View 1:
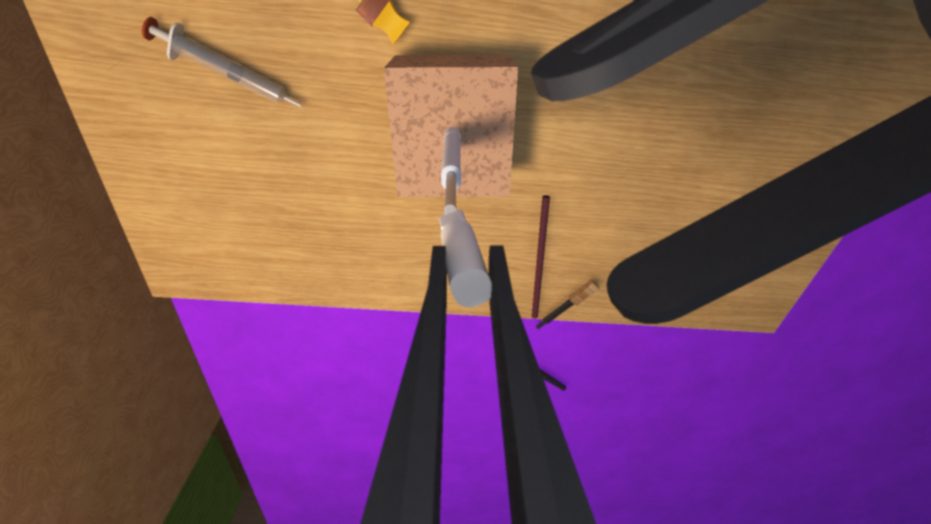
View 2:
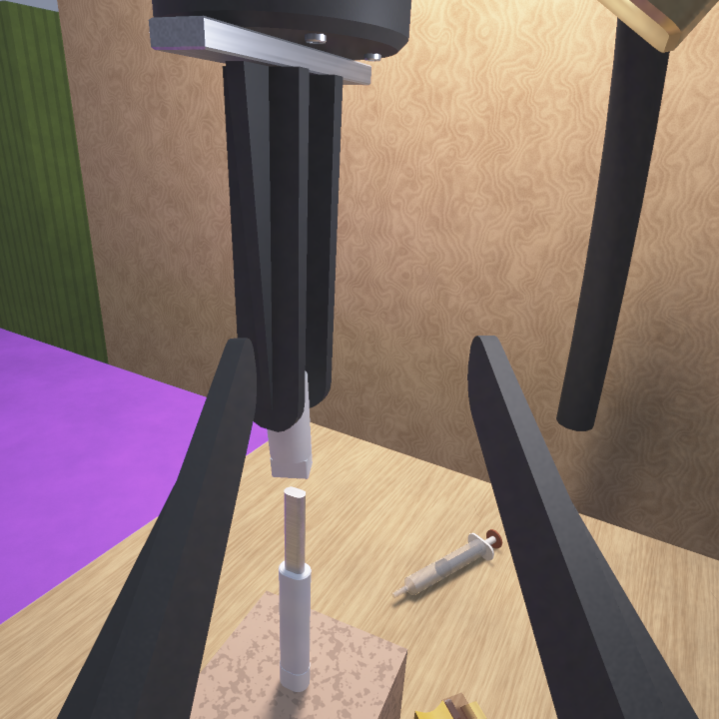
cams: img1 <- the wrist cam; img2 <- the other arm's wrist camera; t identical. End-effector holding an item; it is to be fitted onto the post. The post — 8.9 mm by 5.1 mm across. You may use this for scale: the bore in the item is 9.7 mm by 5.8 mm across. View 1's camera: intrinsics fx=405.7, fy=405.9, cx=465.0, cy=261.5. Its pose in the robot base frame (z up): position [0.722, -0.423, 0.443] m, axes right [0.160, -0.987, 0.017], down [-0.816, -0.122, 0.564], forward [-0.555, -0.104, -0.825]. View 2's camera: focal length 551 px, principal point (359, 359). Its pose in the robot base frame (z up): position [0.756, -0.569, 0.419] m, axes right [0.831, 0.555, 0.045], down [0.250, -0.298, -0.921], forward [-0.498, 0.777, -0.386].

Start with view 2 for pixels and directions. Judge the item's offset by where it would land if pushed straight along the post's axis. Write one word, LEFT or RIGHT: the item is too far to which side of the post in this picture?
LEFT
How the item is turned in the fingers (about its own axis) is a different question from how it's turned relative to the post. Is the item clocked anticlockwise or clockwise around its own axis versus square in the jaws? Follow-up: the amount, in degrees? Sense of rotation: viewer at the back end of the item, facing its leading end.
anticlockwise, 18.9 degrees
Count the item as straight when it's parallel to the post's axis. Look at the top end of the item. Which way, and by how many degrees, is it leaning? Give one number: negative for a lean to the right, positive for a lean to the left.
+3.8°
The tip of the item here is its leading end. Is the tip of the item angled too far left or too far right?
Too far right
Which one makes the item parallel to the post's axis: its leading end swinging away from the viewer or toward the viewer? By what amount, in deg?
toward, 6.3 degrees
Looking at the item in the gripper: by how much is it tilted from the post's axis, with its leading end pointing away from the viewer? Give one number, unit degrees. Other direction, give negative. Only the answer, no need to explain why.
6.3
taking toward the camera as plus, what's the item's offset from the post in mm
+2.3 mm
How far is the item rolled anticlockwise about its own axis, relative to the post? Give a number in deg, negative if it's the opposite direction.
18.9
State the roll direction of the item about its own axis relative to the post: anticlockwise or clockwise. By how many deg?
anticlockwise, 18.9 degrees
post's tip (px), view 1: (450, 213)
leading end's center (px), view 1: (455, 226)
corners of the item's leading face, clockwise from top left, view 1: (438, 217), (461, 208), (472, 235), (450, 244)
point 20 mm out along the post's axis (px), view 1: (449, 237)
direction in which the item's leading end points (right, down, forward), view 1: [-0.15, -0.56, 0.82]
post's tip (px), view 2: (294, 492)
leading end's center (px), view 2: (292, 469)
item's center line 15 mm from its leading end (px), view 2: (289, 437)
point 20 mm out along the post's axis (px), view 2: (294, 447)
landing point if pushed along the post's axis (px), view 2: (292, 496)
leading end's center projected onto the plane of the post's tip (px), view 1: (455, 213)
